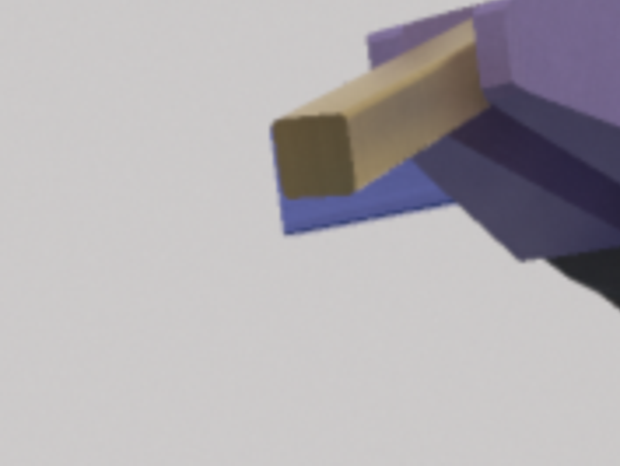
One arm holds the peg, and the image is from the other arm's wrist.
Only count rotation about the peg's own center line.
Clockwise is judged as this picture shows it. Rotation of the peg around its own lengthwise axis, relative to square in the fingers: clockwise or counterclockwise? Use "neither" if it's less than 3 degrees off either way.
Clockwise

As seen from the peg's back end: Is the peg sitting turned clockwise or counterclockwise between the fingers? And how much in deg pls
Counterclockwise, 7 degrees

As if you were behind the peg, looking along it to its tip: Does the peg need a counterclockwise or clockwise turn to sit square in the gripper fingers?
Clockwise

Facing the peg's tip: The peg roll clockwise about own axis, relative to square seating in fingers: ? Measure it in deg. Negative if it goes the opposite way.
7
